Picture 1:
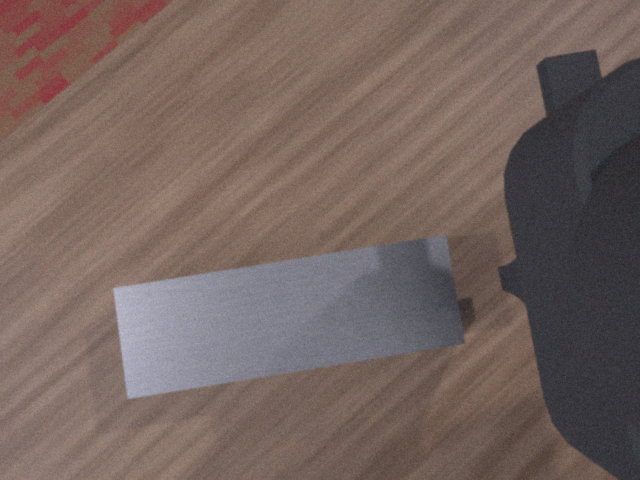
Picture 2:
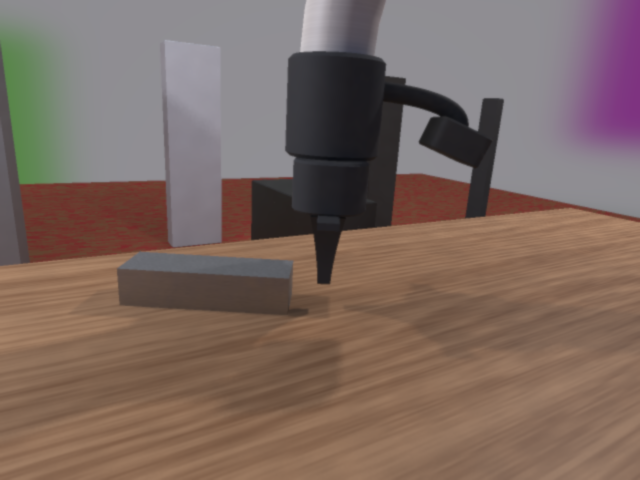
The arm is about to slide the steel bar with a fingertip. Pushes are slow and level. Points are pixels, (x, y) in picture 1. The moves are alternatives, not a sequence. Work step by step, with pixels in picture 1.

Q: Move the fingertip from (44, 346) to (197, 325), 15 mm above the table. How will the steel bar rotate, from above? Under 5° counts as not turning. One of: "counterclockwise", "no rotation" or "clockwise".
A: Center of mass: (291, 312)
The line of the push goes through the center of mass.
That leaves almost no lever to turn it.
Answer: no rotation

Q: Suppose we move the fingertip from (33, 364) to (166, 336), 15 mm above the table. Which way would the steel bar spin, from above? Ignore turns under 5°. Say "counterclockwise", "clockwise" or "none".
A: Center of mass: (291, 312)
Looking along the push, its line passes 1 mm left of the center of mass.
That leaves almost no lever to turn it.
Answer: none

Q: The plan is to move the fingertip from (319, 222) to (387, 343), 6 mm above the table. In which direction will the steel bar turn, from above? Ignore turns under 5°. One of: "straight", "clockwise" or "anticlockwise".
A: Center of mass: (291, 312)
Looking along the push, its line passes 30 mm left of the center of mass.
Pushing on the left turns it clockwise.
Answer: clockwise

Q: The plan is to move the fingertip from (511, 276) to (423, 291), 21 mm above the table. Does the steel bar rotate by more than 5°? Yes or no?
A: Center of mass: (291, 312)
The line of the push goes through the center of mass.
That leaves almost no lever to turn it.
Answer: No

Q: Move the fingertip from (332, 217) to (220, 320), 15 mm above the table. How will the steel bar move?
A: Center of mass: (291, 312)
Looking along the push, its line passes 18 mm right of the center of mass.
Pushing on the right turns it counterclockwise.
Answer: It slides, and turns counterclockwise by about 15° (seen from above).

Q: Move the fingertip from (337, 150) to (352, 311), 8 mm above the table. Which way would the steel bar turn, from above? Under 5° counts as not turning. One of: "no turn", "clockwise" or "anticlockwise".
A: Center of mass: (291, 312)
Looking along the push, its line passes 26 mm left of the center of mass.
Pushing on the left turns it clockwise.
Answer: clockwise

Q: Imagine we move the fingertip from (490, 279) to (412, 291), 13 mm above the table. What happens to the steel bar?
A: Center of mass: (291, 312)
The line of the push goes through the center of mass.
That leaves almost no lever to turn it.
Answer: It slides along with almost no turn.
